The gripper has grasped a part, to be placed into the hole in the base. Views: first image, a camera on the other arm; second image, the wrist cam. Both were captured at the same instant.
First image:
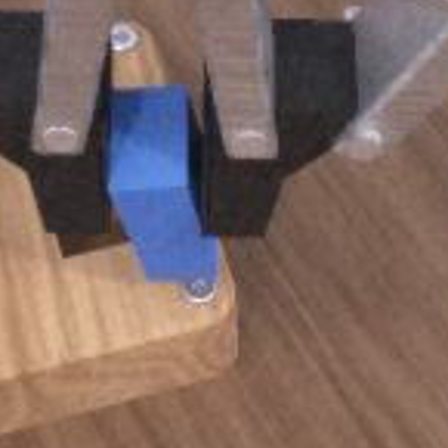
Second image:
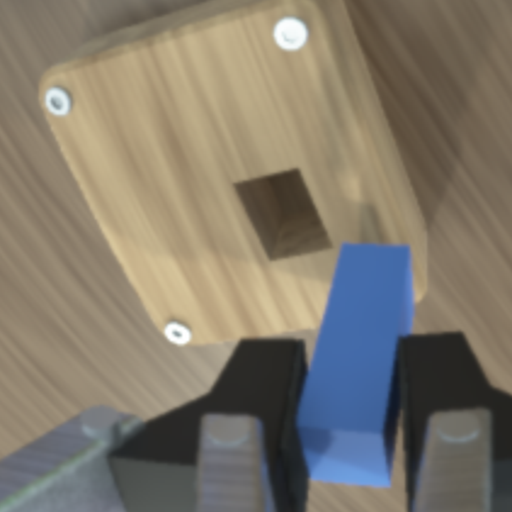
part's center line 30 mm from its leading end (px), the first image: [152, 151]
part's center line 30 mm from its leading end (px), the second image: [349, 431]
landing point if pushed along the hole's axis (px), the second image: [380, 258]
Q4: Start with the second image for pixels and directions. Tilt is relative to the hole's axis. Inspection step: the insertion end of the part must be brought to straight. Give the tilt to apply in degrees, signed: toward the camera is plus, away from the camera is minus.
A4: -10.1°
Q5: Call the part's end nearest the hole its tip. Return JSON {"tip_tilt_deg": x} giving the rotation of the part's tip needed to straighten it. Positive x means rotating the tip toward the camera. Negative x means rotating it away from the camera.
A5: {"tip_tilt_deg": -10.1}
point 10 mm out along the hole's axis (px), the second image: [272, 250]
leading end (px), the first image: [183, 233]
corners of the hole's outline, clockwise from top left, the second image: [232, 183], [298, 167], [334, 248], [269, 261]
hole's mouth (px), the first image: [87, 207]
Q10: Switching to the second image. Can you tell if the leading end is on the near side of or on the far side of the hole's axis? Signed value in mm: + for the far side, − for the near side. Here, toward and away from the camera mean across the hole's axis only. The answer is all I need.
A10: 4
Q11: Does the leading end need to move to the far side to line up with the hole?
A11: no
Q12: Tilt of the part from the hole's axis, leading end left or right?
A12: right
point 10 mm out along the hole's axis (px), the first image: [81, 172]
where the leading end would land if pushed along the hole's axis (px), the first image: [185, 252]
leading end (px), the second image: [379, 277]
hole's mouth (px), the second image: [283, 216]
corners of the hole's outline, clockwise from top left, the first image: [39, 174], [111, 156], [136, 240], [62, 259]
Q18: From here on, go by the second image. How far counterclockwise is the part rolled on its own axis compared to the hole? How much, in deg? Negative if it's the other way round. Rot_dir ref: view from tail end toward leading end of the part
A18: -15.6
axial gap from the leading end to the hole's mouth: 5 mm
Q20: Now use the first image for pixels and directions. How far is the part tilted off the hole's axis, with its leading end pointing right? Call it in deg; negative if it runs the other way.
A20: 6.3
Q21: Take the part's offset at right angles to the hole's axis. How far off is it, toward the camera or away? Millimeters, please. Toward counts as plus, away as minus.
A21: +11 mm
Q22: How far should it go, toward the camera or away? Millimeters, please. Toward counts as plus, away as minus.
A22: -11 mm
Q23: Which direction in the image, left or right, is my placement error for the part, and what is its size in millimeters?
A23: Right, 14 mm
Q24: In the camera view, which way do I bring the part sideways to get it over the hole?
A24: To the left
